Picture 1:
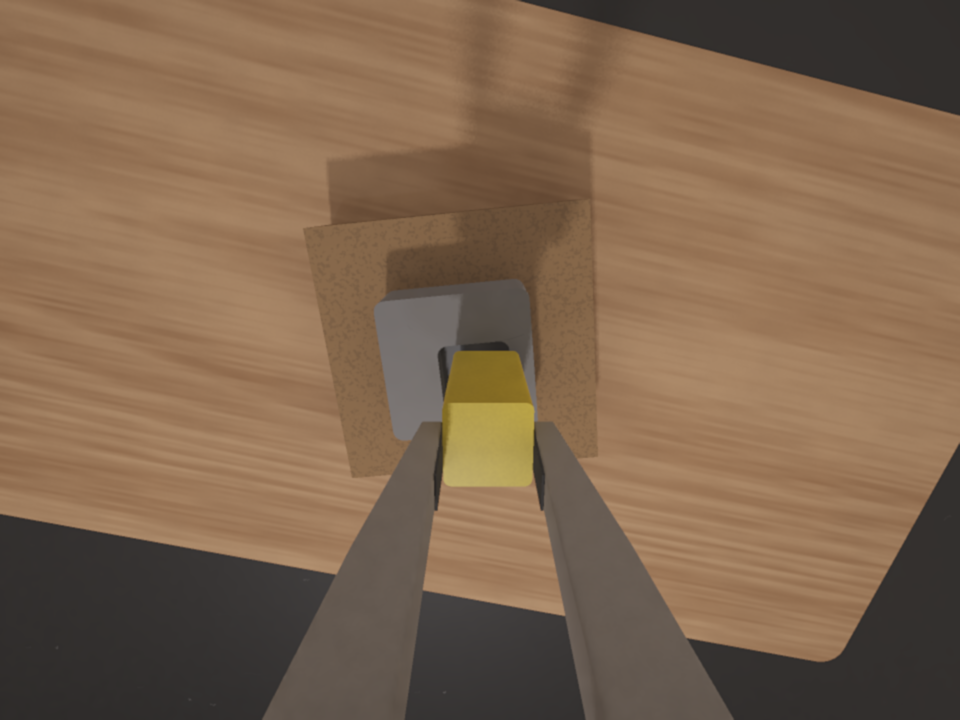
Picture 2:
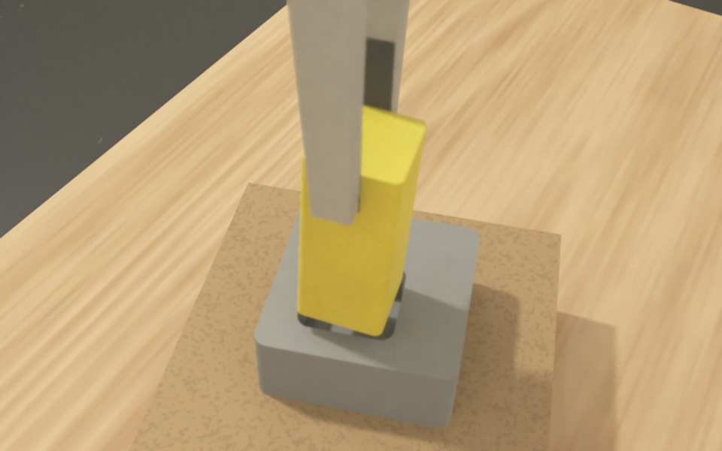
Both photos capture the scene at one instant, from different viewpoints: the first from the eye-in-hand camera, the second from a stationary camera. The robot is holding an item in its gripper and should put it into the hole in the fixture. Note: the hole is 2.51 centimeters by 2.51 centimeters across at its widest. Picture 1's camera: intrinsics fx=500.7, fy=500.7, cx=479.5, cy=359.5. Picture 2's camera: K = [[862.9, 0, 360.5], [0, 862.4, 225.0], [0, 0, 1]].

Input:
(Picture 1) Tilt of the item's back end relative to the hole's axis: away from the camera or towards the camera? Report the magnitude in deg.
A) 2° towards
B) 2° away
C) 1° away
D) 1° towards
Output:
A
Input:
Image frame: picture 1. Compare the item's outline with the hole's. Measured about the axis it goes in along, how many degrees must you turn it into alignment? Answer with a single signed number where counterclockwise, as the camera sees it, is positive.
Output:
+6 degrees
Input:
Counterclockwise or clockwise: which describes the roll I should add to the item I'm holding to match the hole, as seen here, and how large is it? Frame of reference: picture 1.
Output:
Counterclockwise, 6°.
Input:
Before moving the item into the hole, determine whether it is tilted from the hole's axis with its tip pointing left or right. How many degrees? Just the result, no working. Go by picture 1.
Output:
0°
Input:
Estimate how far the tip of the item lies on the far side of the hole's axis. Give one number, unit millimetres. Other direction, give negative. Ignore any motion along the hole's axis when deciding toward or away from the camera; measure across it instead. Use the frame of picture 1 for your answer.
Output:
0
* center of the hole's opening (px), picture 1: (476, 378)
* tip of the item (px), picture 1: (486, 382)
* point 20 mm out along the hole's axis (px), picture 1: (475, 399)
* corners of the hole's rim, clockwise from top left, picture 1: (436, 347), (508, 340), (514, 407), (444, 414)
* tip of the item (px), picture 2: (350, 292)
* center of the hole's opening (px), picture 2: (353, 295)
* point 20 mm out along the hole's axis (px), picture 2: (355, 243)
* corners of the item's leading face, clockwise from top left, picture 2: (324, 251), (403, 273), (380, 337), (295, 312)
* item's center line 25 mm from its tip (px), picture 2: (357, 224)
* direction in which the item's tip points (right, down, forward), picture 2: [-0.07, 0.69, 0.72]
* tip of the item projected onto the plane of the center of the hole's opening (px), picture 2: (350, 306)
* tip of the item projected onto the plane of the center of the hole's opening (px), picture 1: (485, 377)
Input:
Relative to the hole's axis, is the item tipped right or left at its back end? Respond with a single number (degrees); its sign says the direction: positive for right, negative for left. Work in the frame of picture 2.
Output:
2
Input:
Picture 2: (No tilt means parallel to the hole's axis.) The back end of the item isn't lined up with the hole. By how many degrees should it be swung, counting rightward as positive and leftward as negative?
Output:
-2°
